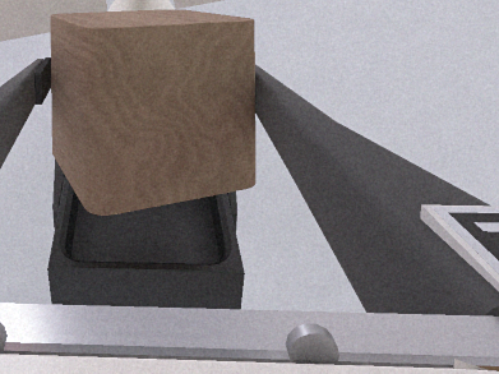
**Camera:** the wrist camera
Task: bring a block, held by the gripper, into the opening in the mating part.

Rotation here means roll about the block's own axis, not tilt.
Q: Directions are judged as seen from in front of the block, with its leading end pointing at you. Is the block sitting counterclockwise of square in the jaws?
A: no
